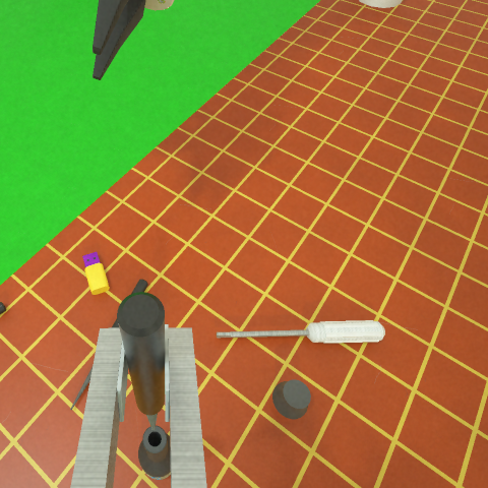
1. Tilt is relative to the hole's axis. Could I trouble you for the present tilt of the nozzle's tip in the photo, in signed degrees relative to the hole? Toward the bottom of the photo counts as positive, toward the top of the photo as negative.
+2.1°
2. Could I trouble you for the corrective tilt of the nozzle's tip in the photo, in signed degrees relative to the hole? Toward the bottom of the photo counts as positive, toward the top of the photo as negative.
-2.1°
